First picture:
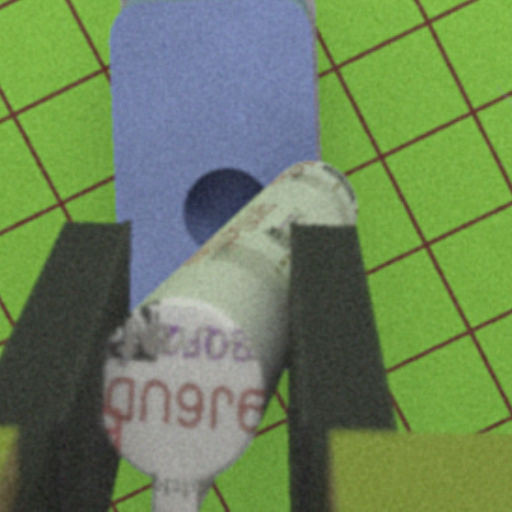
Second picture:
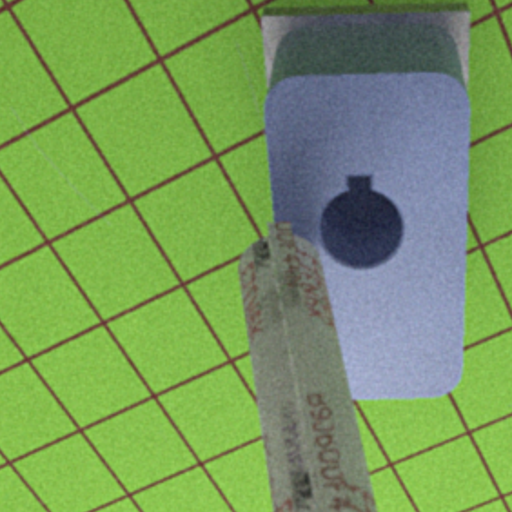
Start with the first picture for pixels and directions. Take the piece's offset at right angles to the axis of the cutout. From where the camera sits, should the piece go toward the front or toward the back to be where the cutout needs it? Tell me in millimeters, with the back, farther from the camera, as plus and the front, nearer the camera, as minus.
+4.3 mm
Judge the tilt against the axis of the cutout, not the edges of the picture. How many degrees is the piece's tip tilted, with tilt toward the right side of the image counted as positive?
9.6°
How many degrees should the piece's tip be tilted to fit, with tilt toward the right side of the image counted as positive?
-9.6°
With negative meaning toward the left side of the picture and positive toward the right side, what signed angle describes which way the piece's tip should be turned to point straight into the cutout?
-9.6°
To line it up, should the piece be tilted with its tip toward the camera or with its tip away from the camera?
Tilt it 10.9° with its tip toward the camera.
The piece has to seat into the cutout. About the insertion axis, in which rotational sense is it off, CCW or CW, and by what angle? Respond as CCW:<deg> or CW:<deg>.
CW:3.0
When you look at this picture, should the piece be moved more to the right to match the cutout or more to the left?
left
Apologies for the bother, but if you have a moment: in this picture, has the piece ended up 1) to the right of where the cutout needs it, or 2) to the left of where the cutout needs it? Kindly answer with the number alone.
1
